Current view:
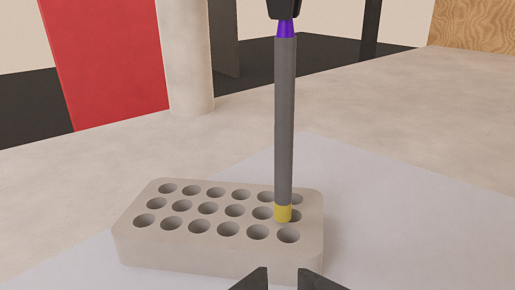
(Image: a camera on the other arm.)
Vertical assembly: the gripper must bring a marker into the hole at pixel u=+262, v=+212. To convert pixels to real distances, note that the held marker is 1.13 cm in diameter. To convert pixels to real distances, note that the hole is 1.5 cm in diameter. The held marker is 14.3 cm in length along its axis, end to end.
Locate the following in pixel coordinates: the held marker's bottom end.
(282, 218)
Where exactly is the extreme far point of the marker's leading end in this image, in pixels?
(282, 214)
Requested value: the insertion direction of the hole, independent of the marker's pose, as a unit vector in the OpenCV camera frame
[0.02, 0.90, 0.44]
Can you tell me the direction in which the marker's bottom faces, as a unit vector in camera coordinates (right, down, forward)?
[0.02, 0.90, 0.44]
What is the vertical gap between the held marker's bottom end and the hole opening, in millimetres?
1.5 mm
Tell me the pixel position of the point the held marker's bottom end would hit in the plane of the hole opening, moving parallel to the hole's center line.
(282, 220)
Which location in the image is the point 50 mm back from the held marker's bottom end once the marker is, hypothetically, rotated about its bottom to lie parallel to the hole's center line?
(283, 151)
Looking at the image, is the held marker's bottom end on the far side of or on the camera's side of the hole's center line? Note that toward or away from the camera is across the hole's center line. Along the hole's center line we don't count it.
Camera's side
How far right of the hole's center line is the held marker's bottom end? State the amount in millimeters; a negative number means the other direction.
13.5
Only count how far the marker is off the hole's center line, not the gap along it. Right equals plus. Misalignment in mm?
13.5 mm
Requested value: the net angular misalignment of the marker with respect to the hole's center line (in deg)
0°
